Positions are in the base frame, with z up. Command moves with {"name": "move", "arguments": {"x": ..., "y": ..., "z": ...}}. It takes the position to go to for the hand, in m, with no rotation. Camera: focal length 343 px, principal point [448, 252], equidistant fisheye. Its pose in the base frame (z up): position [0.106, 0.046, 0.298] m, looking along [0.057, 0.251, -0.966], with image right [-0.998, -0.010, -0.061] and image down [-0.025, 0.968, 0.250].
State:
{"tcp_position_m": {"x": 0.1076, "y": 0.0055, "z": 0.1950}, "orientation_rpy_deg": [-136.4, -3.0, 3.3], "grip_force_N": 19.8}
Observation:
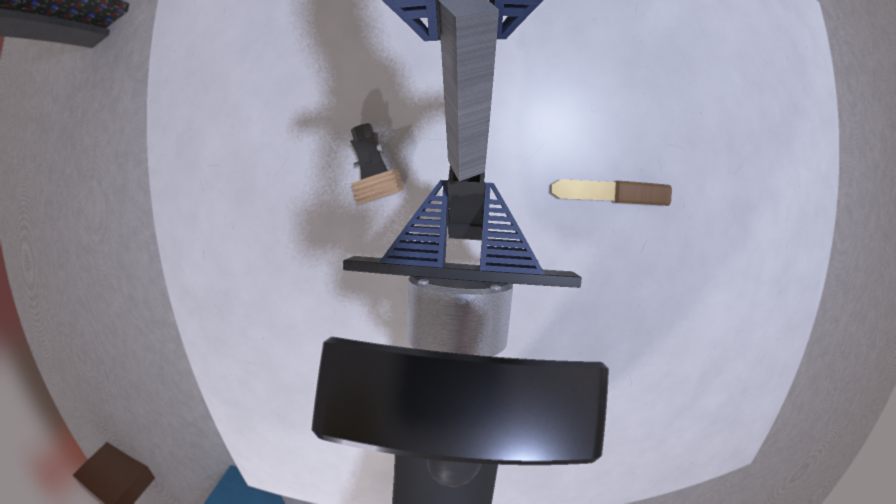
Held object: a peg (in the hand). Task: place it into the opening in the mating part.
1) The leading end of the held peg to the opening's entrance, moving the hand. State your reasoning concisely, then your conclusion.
Now at {"x": 0.1076, "y": 0.0055, "z": 0.1950}
Move by {"x": -0.0003, "y": 0.0024, "z": -0.0124}
x: 0.1076 - 0.0003 = 0.1073
y: 0.0055 + 0.0024 = 0.0079
z: 0.1950 - 0.0124 = 0.1826
Final answer: {"name": "move", "arguments": {"x": 0.1073, "y": 0.0079, "z": 0.1826}}

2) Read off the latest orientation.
[-136.4, -3.0, 3.3]
